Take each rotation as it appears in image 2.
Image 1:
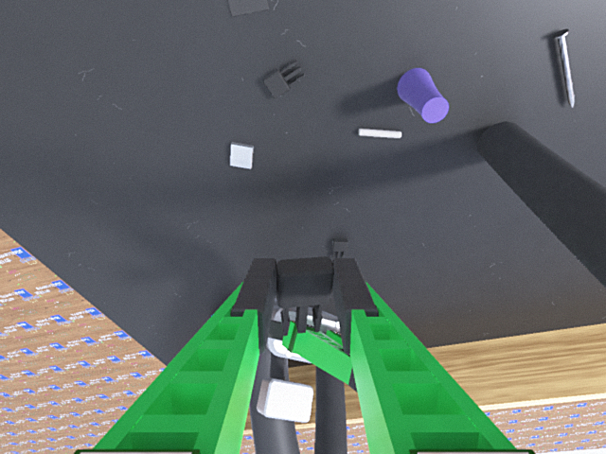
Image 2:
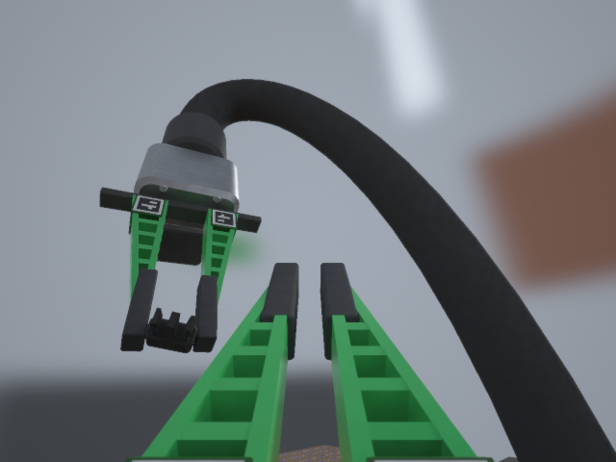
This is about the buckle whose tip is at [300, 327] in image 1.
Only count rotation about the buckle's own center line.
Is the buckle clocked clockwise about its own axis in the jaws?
Yes
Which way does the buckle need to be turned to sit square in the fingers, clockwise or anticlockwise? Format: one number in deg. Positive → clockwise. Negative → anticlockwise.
-11
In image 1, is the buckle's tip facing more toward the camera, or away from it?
Away
